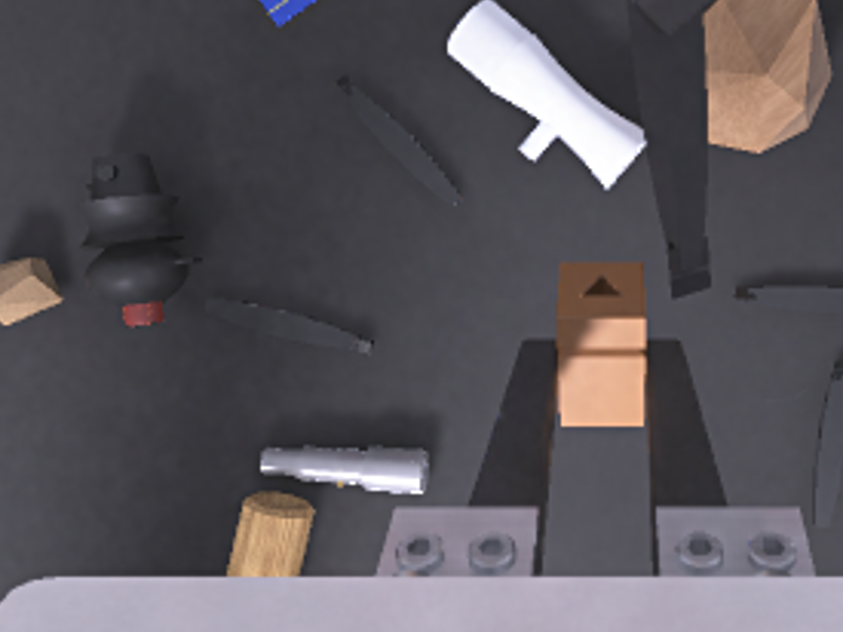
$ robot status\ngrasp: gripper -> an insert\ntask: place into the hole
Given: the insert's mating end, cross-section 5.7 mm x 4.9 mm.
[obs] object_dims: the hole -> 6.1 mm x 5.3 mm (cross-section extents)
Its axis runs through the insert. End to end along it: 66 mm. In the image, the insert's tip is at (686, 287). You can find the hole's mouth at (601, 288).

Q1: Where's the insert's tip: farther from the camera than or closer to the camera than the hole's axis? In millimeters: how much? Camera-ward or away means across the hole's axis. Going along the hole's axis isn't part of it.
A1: 14 mm closer
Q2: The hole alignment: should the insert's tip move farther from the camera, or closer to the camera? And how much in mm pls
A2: 14 mm farther
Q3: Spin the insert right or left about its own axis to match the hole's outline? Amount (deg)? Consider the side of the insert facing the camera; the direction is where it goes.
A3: Hard to tell from this view: probably between 30 degrees left and 2 degrees right. I'd look again from closer, or from another side.
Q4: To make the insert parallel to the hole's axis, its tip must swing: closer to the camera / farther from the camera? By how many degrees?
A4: 0 degrees
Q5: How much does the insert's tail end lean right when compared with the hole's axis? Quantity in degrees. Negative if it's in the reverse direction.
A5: -6
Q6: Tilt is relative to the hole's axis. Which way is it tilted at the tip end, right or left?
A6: right
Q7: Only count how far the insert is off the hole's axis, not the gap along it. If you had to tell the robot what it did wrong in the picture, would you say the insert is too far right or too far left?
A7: I'd say it's too far right.
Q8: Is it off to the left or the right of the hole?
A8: right
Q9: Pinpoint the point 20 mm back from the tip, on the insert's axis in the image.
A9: (675, 155)
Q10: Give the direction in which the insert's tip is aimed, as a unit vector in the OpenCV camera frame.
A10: [0.11, 0.80, 0.59]
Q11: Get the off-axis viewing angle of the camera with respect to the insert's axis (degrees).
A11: 53
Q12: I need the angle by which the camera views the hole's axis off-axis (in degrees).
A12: 53
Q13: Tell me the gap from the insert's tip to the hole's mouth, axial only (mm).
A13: 11
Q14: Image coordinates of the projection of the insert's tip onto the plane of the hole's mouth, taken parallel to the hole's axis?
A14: (683, 348)
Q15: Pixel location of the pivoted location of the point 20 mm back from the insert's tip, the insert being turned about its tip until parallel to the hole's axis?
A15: (693, 155)
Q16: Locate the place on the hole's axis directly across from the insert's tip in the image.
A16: (600, 229)
